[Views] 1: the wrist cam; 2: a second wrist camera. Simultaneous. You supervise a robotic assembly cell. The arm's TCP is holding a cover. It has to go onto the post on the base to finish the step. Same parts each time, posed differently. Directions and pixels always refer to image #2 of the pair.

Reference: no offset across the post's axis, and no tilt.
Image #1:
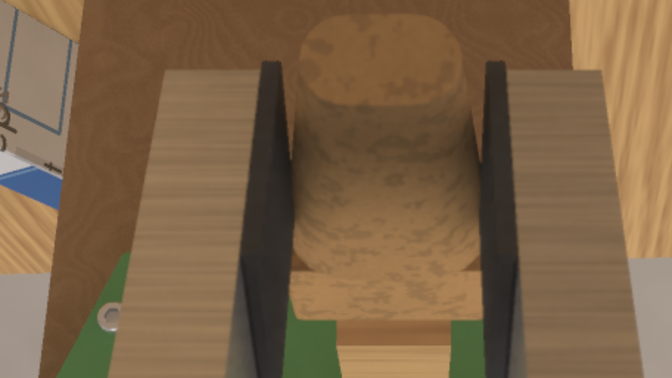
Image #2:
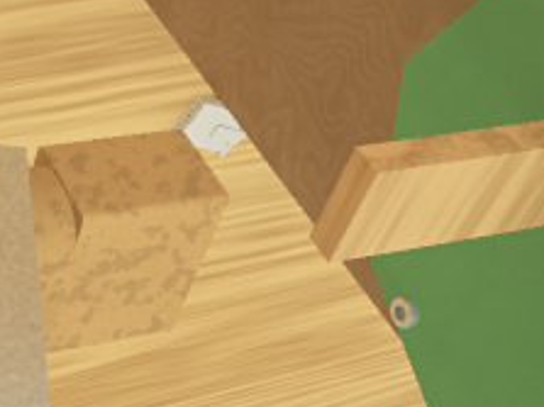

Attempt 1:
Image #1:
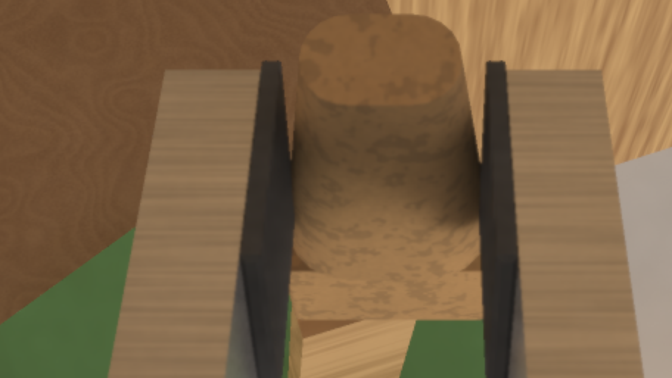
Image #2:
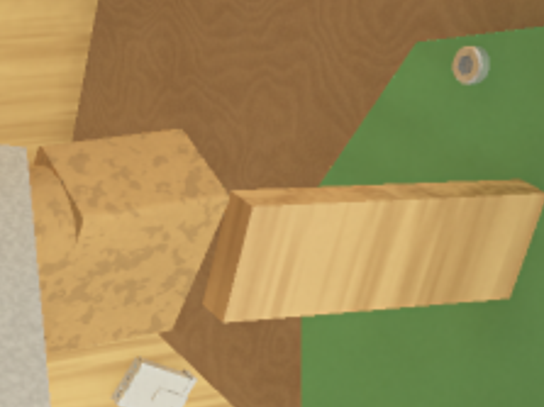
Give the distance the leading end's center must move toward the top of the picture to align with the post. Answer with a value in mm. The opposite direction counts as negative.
-4
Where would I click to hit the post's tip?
(226, 257)

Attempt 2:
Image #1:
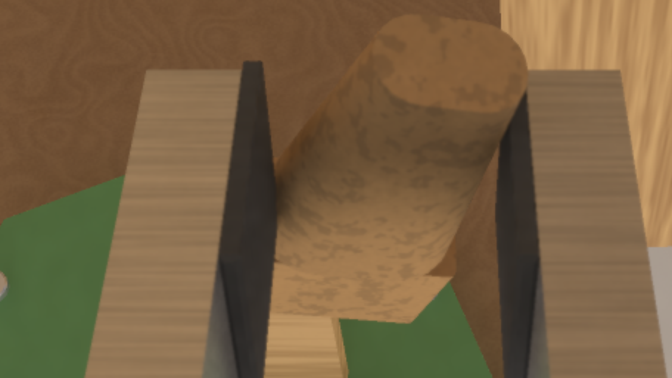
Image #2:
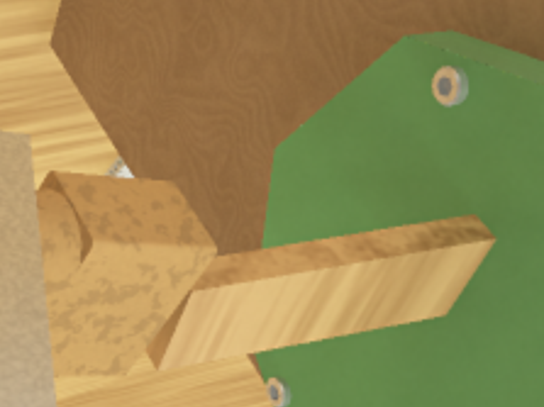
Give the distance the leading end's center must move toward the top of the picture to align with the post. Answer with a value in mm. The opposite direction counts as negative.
-5
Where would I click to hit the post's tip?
(165, 318)

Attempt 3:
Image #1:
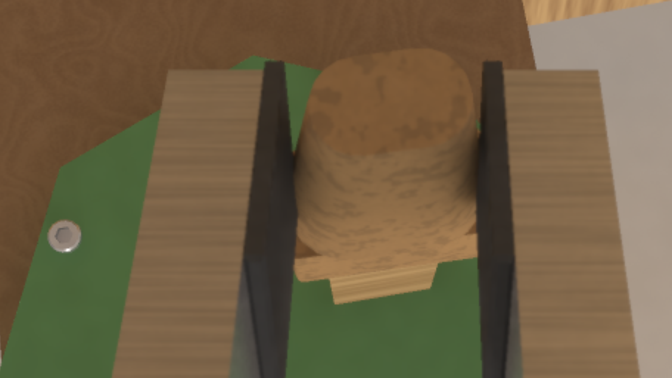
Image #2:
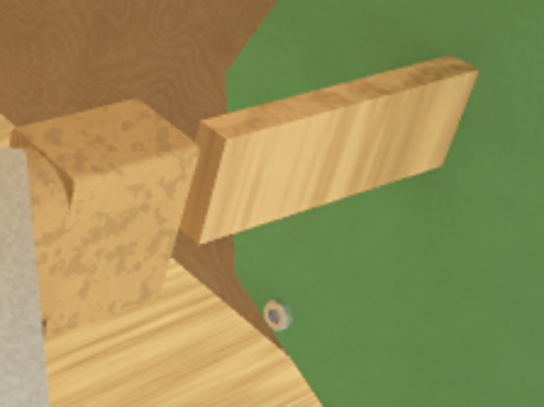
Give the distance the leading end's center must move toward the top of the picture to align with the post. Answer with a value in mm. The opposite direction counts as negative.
0
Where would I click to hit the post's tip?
(199, 183)

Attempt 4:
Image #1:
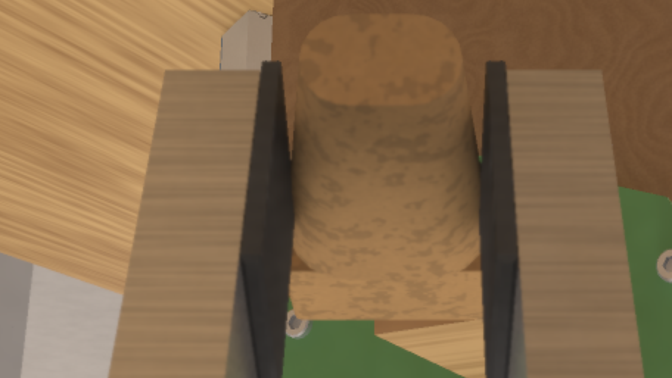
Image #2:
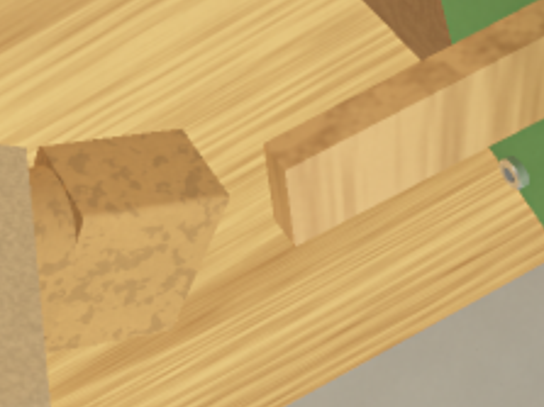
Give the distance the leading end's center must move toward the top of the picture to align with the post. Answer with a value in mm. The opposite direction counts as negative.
-2
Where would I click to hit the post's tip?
(279, 196)
